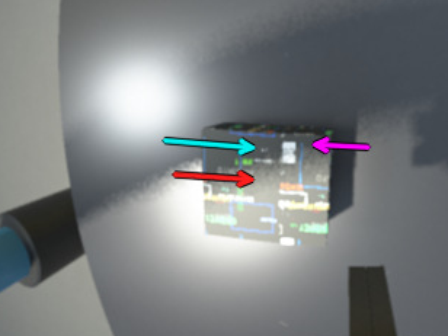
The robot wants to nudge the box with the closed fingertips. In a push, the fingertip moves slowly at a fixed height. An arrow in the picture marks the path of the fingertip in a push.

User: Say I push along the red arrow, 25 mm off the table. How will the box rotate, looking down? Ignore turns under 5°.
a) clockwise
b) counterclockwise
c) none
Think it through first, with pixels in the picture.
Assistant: The push goes from [175, 174] to [251, 179].
In the picture, it goes mostly right.
The center of mass is at [270, 180].
The push's line passes through the center of mass.
Pushing right, through the center of mass, slides it with almost no turn.
Answer: c
